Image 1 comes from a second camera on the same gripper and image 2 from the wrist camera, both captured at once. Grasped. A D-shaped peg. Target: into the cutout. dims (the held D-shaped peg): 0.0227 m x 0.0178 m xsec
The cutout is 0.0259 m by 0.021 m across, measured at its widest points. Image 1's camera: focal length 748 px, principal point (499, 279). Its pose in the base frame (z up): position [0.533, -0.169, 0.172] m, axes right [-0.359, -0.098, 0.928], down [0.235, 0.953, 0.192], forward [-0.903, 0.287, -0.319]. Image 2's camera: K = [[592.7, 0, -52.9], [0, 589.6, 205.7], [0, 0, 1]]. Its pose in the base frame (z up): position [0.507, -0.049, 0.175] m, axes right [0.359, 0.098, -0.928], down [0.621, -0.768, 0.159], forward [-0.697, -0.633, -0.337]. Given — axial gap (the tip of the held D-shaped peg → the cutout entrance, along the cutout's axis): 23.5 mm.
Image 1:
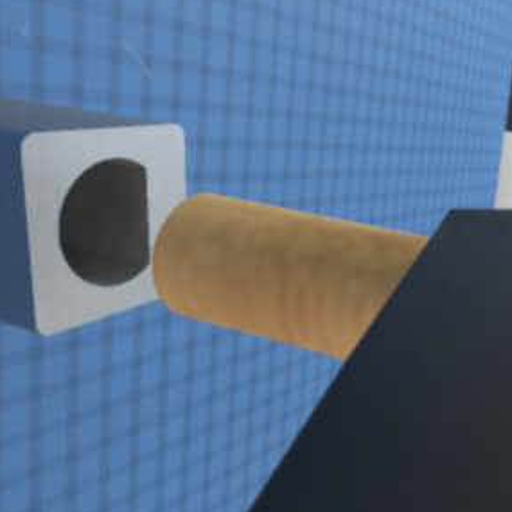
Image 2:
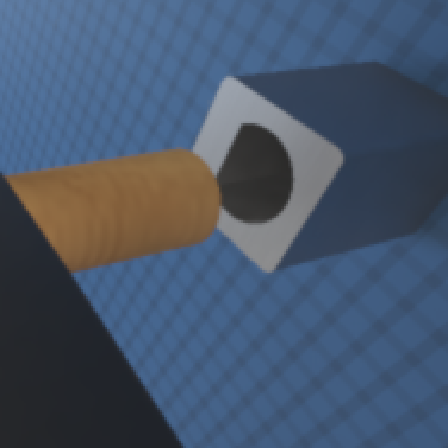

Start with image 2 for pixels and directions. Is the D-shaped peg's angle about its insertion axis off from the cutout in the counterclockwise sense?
Yes.

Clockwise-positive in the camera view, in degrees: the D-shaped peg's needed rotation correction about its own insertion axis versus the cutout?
13°

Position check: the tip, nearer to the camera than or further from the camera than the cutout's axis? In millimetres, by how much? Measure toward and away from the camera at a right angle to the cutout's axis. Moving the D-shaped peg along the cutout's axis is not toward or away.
nearer, 4 mm
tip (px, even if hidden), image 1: (195, 253)
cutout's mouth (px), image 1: (116, 223)
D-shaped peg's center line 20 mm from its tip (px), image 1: (286, 275)
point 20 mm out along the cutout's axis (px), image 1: (197, 240)
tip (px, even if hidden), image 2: (186, 196)
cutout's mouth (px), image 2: (247, 174)
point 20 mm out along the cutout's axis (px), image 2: (184, 185)
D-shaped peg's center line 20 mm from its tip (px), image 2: (114, 210)
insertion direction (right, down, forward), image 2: [0.93, -0.16, 0.34]
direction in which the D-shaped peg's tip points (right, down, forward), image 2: [0.93, -0.16, 0.34]
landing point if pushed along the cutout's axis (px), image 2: (262, 181)
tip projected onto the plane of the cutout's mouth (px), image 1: (97, 231)
